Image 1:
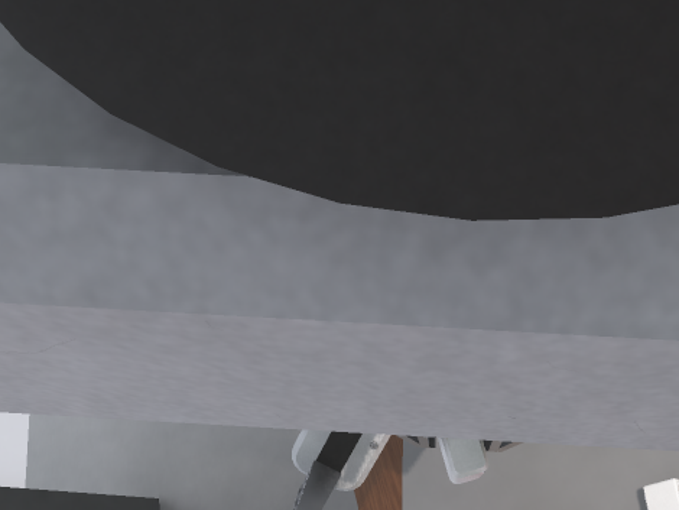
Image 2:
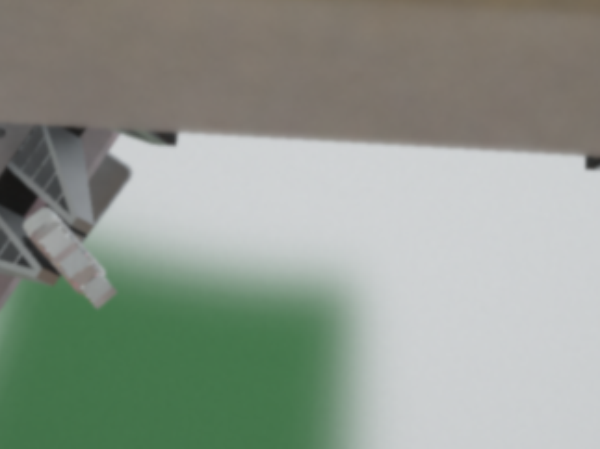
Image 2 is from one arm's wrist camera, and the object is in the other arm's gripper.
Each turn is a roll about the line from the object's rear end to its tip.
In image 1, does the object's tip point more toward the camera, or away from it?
Away
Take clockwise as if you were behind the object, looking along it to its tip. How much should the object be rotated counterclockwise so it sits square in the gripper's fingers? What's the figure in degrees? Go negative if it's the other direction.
-20
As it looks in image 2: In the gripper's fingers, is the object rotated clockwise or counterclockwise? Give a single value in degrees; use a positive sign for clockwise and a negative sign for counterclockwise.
20
